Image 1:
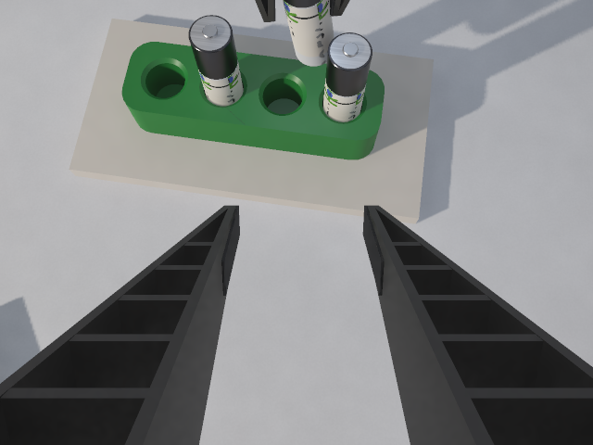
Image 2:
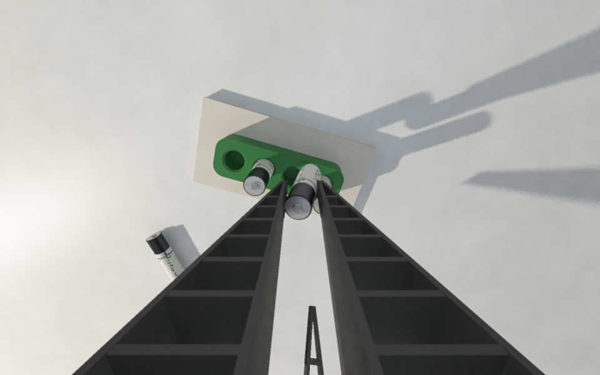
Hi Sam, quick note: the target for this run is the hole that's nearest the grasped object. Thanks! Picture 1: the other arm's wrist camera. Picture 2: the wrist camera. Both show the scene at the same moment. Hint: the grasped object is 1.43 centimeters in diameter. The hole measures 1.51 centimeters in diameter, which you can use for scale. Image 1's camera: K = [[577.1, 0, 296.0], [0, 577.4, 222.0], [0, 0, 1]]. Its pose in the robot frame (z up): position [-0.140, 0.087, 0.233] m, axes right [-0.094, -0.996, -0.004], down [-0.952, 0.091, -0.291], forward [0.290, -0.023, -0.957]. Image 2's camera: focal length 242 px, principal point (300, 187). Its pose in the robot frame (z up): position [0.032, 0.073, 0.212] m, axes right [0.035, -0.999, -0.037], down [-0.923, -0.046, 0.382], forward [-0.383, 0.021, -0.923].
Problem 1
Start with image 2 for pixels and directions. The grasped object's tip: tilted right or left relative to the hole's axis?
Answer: Right
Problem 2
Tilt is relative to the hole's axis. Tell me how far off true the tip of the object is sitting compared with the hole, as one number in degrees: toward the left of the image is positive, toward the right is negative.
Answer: -7°
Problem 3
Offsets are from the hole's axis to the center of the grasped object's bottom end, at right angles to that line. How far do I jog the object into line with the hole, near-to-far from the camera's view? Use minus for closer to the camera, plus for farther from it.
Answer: +9 mm
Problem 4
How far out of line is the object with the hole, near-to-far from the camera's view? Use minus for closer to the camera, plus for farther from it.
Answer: -9 mm
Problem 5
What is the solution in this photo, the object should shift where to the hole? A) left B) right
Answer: A
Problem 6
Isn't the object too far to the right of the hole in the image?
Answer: Yes
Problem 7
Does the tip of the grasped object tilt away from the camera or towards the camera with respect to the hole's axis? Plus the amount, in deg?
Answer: 1° towards
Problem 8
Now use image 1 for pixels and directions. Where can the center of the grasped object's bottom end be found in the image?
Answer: (315, 48)
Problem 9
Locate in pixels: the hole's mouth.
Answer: (282, 94)
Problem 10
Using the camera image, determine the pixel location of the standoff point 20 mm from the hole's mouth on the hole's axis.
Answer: (281, 64)
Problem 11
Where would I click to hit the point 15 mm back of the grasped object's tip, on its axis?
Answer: (310, 24)
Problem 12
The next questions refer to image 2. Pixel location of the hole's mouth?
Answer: (292, 177)
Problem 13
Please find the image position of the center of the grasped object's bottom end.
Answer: (310, 173)
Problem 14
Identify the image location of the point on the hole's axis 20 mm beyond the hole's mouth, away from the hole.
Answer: (291, 187)
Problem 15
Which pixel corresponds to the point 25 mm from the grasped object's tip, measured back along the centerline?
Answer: (305, 188)
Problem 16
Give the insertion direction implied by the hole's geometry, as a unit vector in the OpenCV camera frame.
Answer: [0.04, -0.38, 0.92]
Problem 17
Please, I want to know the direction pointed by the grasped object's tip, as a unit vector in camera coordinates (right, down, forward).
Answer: [0.17, -0.39, 0.91]
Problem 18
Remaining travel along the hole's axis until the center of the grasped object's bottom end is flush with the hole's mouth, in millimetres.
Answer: 15 mm
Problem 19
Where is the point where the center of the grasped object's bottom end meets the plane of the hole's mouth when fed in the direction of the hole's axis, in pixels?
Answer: (310, 167)
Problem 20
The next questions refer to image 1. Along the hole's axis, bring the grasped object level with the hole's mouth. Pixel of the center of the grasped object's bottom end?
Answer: (314, 71)
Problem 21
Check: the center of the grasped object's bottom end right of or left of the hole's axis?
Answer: Right
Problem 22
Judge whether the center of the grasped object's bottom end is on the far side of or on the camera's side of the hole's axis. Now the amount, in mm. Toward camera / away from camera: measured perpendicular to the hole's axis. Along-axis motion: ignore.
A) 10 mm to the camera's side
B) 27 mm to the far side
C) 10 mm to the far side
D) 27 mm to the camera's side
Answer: C
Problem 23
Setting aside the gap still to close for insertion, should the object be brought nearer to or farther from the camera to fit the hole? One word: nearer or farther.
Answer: nearer
